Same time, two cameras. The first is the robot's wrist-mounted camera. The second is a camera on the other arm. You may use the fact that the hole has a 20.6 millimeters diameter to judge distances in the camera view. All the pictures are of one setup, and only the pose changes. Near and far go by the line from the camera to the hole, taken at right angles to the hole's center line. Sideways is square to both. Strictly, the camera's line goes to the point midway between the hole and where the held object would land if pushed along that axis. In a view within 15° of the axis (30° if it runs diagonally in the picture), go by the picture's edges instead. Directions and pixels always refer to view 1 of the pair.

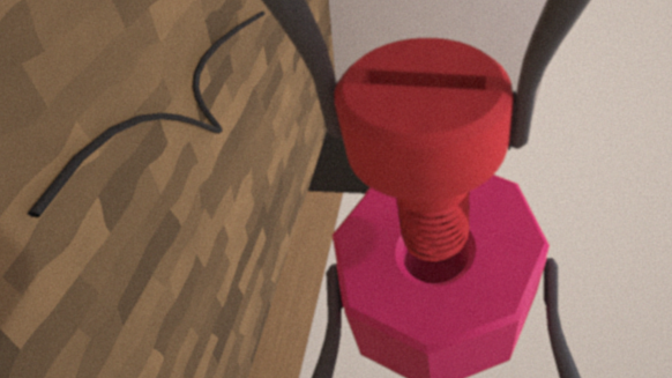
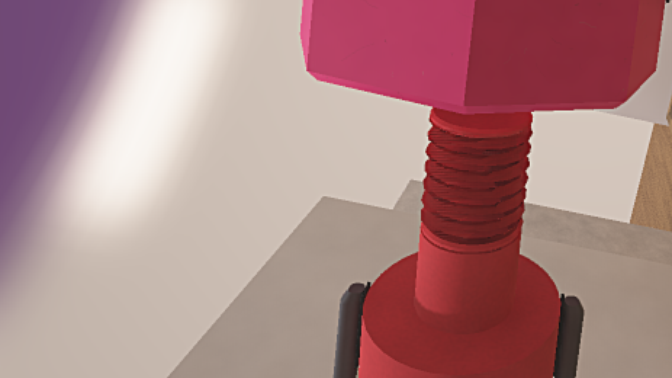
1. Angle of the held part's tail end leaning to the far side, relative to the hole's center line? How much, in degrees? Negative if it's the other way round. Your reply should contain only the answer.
+3
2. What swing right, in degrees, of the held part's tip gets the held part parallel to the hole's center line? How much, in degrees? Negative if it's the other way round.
-1

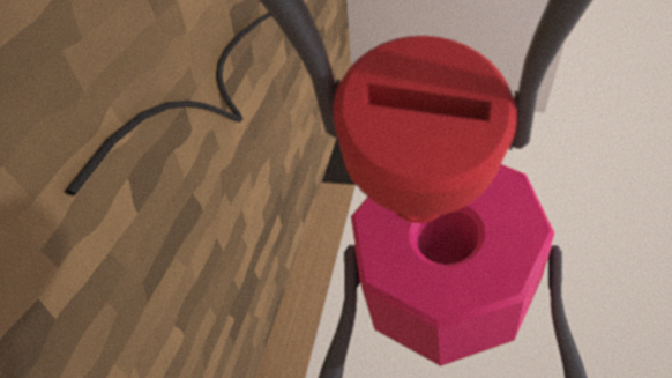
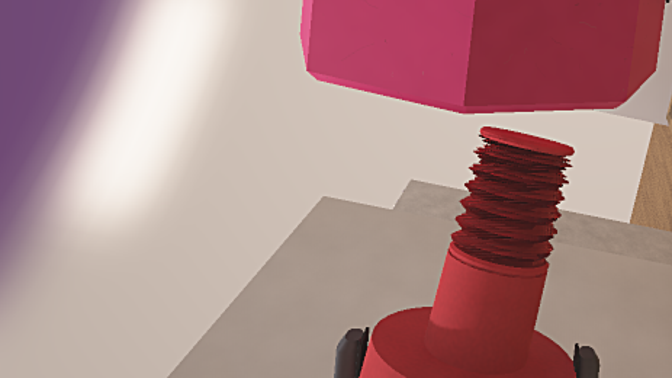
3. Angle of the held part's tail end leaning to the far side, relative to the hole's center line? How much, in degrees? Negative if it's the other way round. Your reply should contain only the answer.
-17
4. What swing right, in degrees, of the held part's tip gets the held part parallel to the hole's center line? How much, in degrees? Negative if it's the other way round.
+5

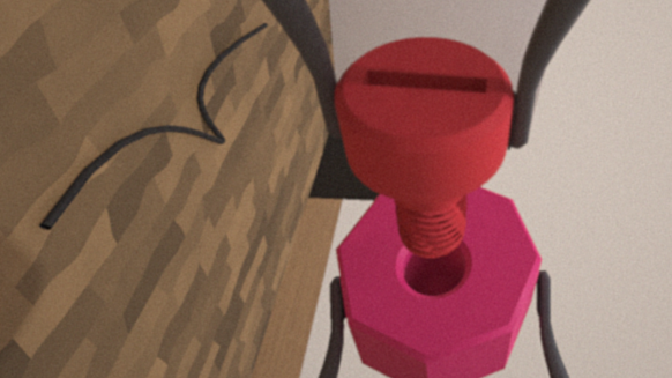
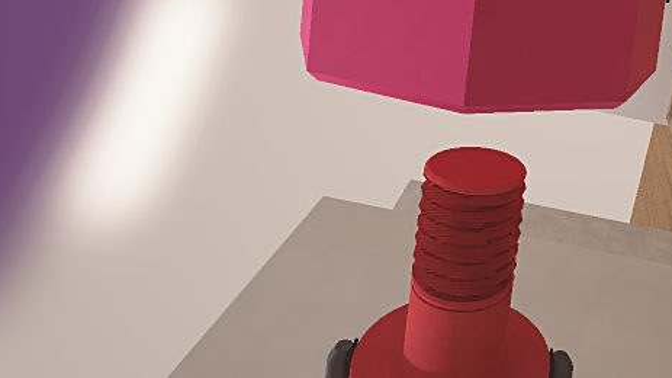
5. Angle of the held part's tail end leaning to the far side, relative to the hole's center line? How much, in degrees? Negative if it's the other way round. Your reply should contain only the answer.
0
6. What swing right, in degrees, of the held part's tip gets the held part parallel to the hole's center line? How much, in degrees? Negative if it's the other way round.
0

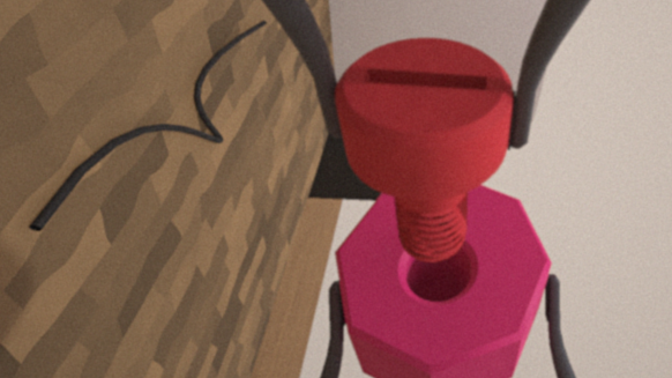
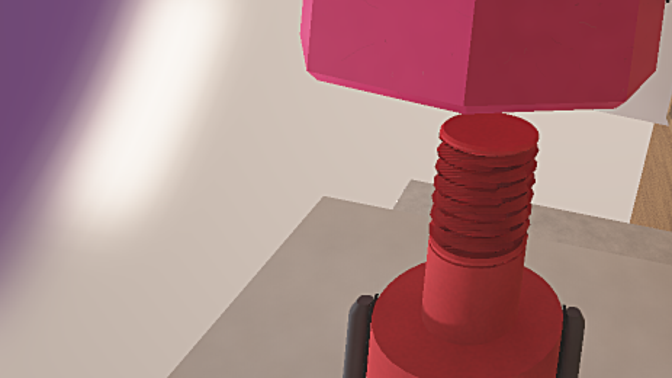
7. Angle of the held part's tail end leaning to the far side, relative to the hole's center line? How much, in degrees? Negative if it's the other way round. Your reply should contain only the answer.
+3
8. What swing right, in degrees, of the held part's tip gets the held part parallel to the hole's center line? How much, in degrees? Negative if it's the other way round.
0

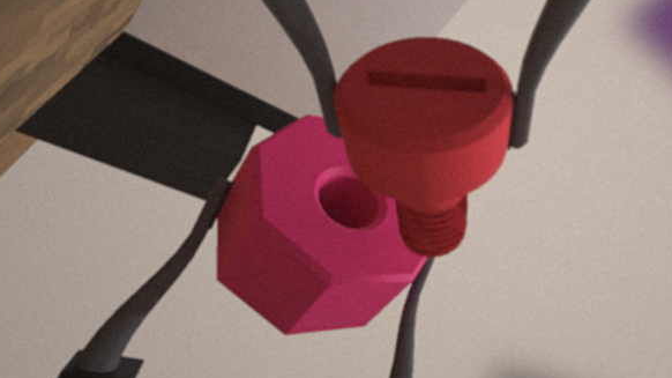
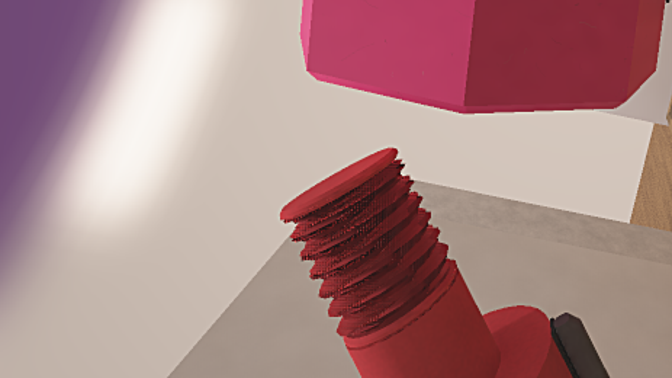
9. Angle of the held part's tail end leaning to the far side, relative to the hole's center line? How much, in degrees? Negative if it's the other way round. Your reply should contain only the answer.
-21
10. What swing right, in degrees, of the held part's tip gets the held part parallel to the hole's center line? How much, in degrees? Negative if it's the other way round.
-27
